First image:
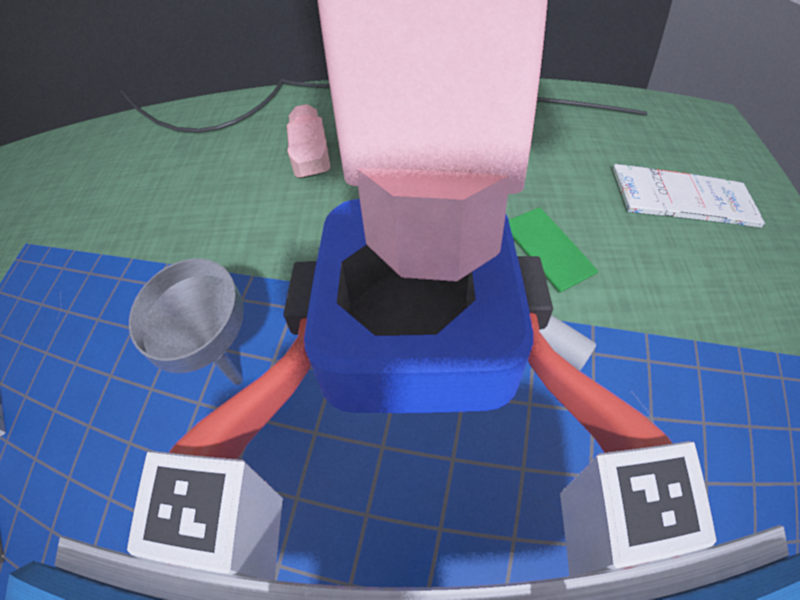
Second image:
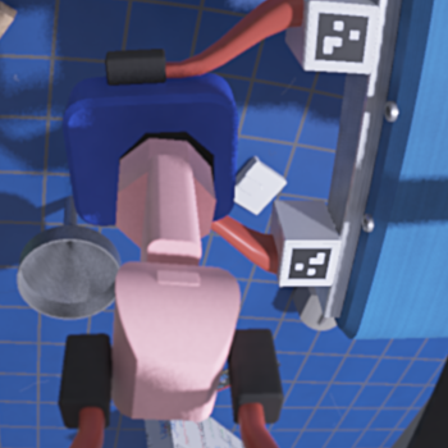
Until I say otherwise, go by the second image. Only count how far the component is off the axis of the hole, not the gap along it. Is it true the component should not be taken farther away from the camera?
No

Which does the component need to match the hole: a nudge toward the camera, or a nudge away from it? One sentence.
It needs a nudge away from the camera.

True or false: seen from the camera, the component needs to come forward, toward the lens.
False

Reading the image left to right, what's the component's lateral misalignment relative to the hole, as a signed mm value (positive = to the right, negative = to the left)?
-0.9 mm
